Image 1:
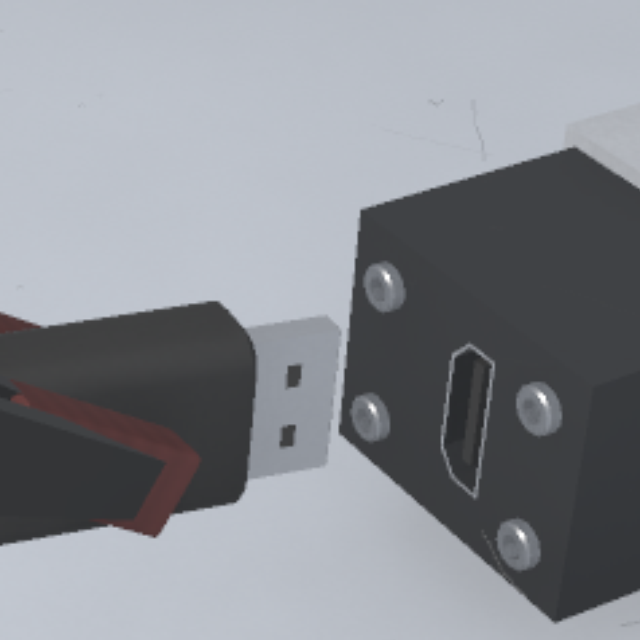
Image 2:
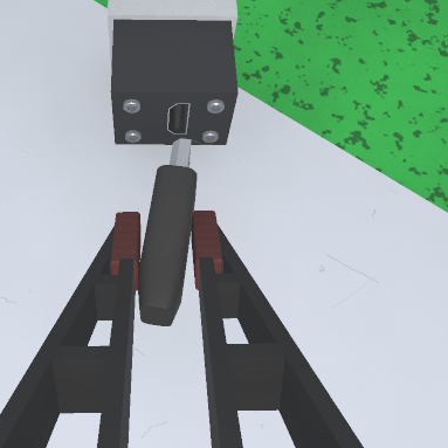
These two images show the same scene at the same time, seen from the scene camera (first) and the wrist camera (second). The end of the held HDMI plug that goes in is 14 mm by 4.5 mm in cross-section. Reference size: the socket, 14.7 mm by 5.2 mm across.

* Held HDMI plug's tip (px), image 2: (181, 153)
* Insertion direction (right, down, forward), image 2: [-0.01, -0.87, 0.50]
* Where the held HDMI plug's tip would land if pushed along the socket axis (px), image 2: (179, 100)
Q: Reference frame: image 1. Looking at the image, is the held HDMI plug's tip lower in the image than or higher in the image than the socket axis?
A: Higher
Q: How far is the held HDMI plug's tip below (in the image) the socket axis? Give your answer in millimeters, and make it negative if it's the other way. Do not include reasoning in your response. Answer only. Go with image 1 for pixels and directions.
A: -6.6
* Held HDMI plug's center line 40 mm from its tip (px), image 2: (157, 303)
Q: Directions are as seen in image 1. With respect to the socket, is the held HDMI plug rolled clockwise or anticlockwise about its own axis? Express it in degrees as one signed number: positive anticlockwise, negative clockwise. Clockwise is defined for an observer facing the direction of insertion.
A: +2.3
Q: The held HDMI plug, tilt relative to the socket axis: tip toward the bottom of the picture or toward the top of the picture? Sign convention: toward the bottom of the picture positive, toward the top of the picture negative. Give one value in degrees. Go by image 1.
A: +7.9
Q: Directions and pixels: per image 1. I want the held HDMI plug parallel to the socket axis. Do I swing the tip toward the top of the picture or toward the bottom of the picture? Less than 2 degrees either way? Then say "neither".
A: Up
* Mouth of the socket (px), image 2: (178, 119)
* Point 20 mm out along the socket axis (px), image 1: (286, 477)
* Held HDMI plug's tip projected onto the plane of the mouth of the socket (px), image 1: (476, 336)
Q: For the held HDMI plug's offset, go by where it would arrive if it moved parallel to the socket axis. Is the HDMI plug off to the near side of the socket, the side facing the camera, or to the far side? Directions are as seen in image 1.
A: near
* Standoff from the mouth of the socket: 16.8 mm
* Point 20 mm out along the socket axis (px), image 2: (180, 181)
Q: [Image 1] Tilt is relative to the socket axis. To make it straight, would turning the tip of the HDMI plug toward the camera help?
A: No
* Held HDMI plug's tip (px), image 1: (323, 385)
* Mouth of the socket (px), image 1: (465, 416)
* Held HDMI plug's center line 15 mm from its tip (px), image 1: (166, 412)
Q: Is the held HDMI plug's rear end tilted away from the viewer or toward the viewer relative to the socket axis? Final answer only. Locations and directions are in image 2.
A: Toward
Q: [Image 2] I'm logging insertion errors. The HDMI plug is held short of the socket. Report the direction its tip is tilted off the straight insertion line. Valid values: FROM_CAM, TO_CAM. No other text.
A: FROM_CAM
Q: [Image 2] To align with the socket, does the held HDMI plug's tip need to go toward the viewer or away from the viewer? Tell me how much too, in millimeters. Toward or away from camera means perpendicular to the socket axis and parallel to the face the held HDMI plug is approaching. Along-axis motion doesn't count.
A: Away, 8.9 mm
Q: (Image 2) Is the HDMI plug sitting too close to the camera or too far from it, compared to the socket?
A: Too close
